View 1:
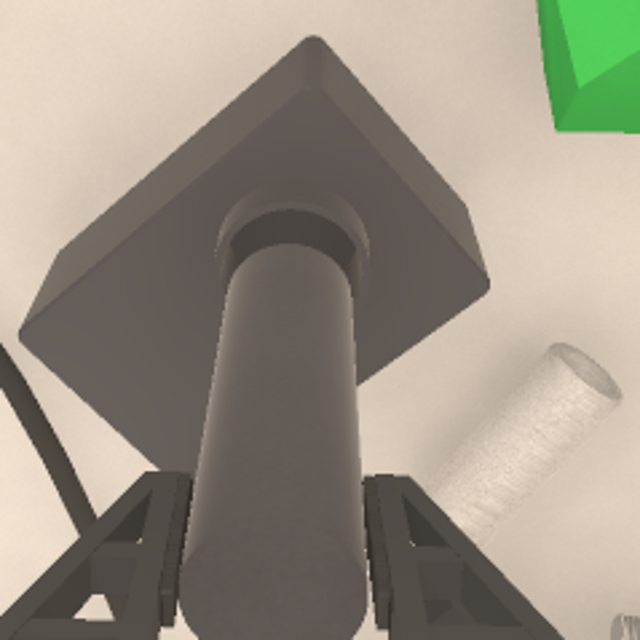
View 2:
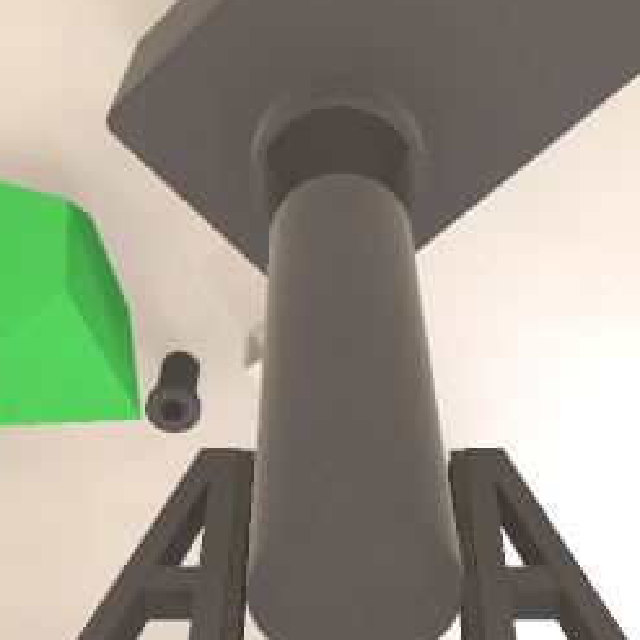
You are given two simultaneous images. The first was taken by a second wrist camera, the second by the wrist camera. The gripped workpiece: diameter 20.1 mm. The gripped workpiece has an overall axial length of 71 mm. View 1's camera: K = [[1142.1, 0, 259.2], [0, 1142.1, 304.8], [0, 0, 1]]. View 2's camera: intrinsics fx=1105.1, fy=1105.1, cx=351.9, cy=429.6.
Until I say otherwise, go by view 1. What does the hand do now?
Move the gripped workpiece 2 mm farther from the camera. Then slide it straight in.
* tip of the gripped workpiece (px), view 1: (289, 301)
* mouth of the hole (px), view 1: (291, 274)
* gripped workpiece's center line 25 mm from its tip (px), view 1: (284, 378)
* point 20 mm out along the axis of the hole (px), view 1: (288, 328)
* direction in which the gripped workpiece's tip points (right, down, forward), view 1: [0.05, -0.44, 0.90]
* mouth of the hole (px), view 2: (338, 184)
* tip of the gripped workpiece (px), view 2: (341, 238)
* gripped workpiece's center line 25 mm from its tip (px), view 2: (344, 330)
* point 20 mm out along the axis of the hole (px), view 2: (341, 244)
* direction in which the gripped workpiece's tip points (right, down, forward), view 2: [-0.03, -0.60, 0.80]
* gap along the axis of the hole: 14 mm
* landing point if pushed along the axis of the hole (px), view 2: (339, 196)
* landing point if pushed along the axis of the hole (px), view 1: (291, 264)

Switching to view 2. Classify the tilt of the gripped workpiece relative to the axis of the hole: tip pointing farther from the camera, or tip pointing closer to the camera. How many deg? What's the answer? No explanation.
1° closer
